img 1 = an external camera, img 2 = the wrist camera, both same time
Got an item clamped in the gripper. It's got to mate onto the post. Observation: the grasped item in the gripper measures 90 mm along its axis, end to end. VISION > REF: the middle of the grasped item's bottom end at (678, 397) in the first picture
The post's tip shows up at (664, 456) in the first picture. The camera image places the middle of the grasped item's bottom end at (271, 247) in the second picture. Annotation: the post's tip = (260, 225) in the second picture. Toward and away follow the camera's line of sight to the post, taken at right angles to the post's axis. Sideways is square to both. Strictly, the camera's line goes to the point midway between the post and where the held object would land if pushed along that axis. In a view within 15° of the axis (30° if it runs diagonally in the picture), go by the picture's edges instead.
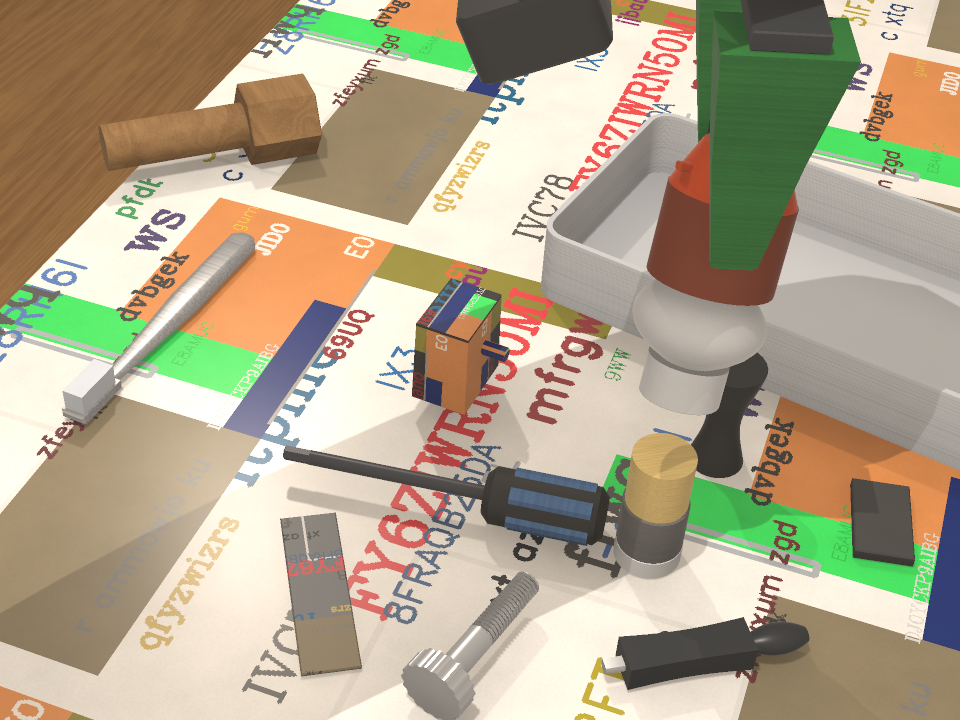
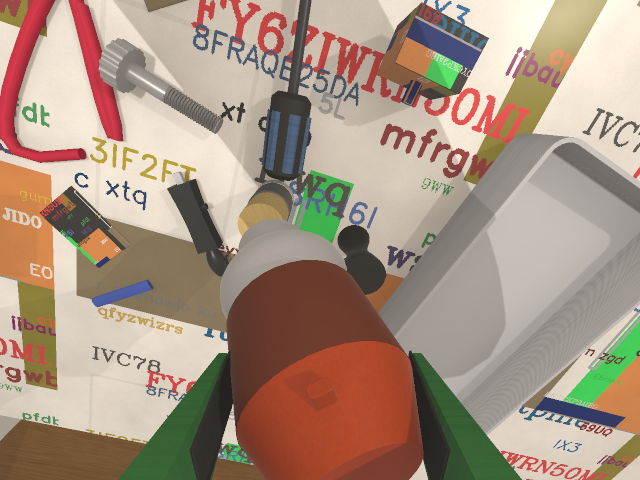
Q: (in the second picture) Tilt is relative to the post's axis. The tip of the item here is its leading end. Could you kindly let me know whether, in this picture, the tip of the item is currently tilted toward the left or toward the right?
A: The tip is tilted toward the left.
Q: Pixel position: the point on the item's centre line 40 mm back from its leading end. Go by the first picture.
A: (707, 289)
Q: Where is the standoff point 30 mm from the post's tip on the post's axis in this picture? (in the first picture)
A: (676, 393)
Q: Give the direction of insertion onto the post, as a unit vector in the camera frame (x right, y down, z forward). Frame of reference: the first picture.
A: [-0.05, 0.75, 0.66]
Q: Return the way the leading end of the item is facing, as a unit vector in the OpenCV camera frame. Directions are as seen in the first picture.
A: [-0.19, 0.90, 0.38]
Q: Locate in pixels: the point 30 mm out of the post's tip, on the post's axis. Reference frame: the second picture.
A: (247, 251)
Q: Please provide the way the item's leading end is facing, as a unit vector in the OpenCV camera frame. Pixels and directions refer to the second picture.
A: [-0.32, -0.49, 0.81]
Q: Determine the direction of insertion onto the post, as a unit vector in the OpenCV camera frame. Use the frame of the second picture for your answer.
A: [0.00, -0.39, 0.92]
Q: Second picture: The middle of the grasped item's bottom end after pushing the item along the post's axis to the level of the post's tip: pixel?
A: (277, 230)
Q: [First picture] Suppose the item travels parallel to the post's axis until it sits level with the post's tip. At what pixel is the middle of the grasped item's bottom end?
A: (670, 439)
